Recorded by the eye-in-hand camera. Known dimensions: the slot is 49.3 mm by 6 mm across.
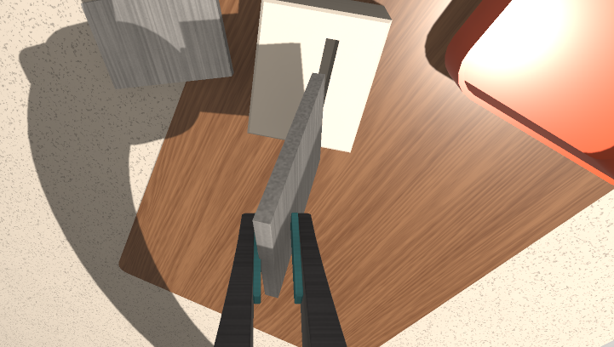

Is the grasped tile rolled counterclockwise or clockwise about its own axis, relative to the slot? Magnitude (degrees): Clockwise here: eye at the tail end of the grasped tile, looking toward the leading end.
counterclockwise, 8.4 degrees

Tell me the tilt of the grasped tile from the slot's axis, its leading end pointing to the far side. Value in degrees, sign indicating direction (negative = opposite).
-13.9

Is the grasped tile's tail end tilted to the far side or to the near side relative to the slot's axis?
far side

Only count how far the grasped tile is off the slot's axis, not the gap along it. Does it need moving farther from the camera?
No.
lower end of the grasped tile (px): (316, 120)
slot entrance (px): (320, 91)
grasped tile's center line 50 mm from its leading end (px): (288, 204)
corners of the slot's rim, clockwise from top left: (326, 38), (339, 40), (316, 136), (305, 134)
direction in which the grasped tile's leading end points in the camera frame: [0.30, -0.74, 0.60]
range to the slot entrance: 18.7 cm
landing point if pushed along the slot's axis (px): (318, 103)
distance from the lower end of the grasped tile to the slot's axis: 6.1 mm
